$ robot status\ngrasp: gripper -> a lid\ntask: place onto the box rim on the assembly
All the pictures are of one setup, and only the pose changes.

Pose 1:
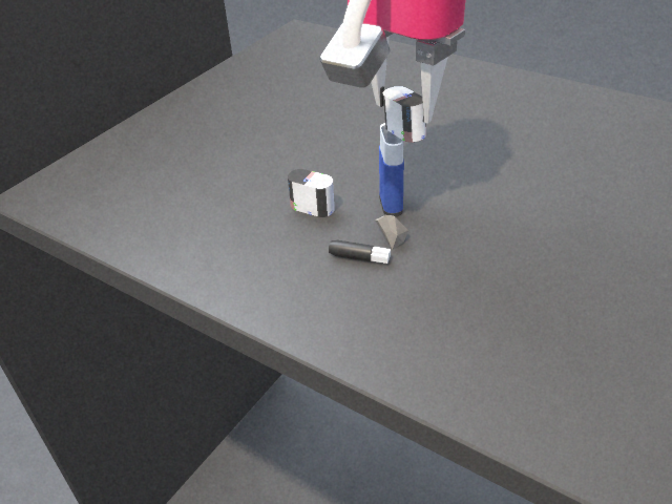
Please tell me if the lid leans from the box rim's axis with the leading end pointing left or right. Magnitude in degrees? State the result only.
4.2° right
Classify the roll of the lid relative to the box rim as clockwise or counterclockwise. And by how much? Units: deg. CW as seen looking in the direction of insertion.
24.1° counterclockwise
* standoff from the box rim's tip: 2 mm

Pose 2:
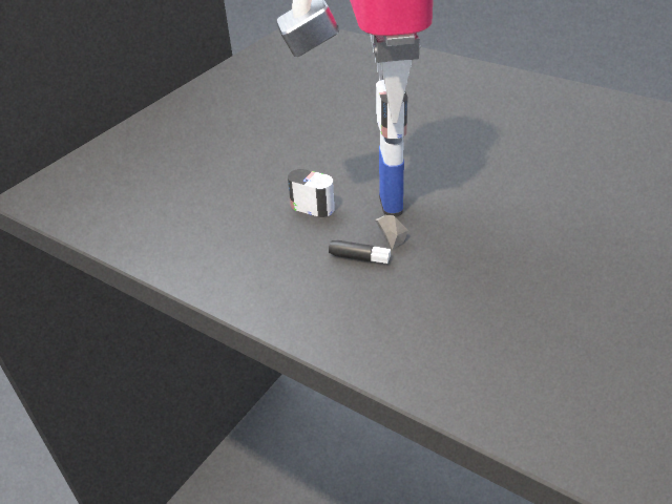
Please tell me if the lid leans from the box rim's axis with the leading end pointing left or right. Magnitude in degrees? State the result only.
0.0°
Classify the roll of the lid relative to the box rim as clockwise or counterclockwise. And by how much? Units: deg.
0.0°
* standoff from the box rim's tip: 8 mm

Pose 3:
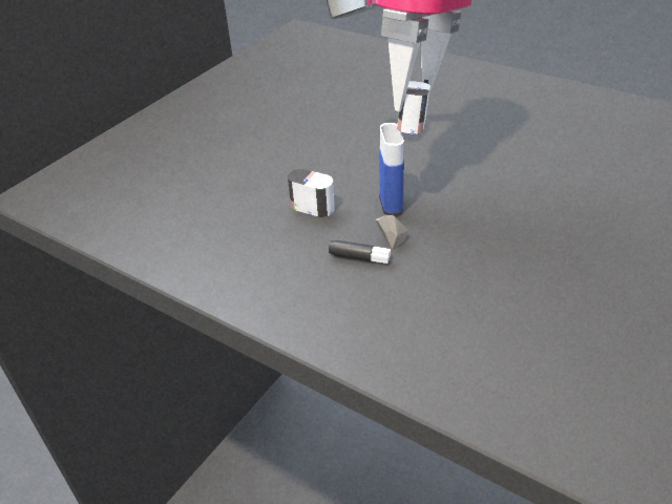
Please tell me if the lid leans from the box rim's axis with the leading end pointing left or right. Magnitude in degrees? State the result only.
5.8° left
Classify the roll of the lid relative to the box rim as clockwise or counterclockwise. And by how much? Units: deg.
17.4° clockwise
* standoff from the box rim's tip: 6 mm
